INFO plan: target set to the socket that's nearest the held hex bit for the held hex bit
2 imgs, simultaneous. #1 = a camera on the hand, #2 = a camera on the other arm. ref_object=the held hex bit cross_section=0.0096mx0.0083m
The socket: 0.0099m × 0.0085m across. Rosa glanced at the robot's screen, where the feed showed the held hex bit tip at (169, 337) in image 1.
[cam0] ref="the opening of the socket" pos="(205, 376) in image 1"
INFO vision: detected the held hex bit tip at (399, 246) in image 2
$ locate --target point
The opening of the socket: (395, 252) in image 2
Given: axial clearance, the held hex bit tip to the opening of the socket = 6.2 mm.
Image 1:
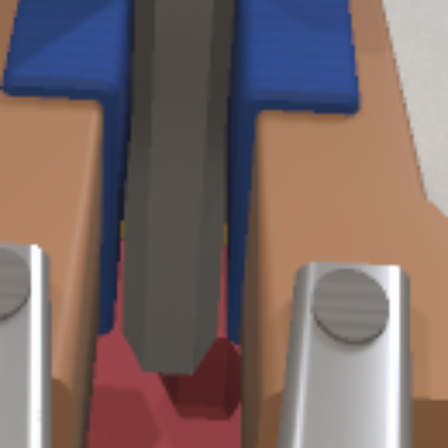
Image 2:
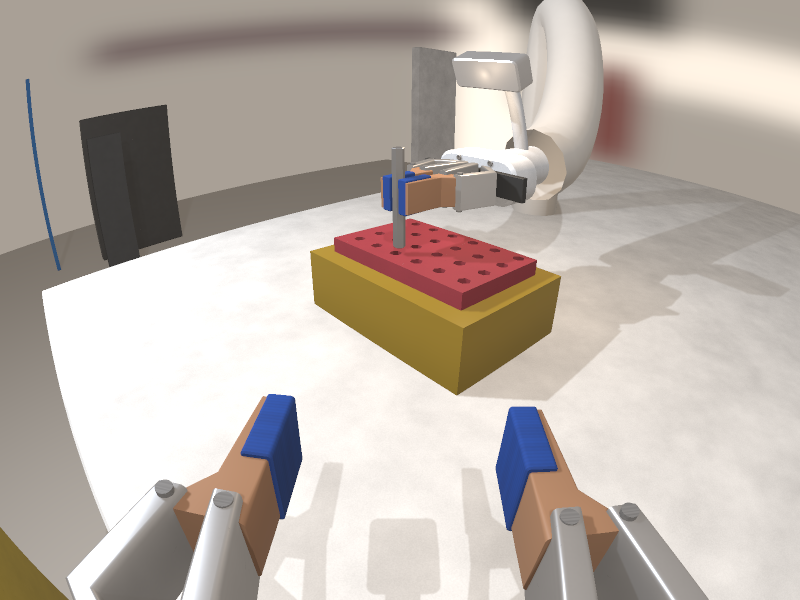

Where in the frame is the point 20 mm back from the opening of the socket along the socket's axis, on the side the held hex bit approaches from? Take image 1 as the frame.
(216, 244)
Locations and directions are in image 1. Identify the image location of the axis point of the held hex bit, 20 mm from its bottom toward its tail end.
(175, 191)
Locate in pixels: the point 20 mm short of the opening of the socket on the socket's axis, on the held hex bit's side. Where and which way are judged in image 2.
(395, 228)
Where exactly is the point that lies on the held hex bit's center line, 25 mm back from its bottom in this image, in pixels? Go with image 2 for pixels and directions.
(398, 215)
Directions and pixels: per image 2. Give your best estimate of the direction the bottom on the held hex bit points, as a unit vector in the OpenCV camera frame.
[0.02, 0.88, 0.47]
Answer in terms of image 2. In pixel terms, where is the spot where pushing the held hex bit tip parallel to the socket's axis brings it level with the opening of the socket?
(399, 254)
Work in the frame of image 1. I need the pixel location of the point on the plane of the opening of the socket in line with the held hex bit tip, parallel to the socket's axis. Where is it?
(166, 376)
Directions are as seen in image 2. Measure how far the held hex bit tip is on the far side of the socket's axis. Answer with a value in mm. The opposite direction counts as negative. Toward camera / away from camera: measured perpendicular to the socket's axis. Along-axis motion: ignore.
-3
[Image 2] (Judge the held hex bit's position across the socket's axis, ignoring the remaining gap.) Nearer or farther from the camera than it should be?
nearer
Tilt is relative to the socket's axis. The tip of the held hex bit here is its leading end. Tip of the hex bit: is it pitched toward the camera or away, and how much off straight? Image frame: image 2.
Away, 2.2°
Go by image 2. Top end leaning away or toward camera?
toward
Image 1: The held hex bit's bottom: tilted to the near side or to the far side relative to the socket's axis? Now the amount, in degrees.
2.2° to the near side
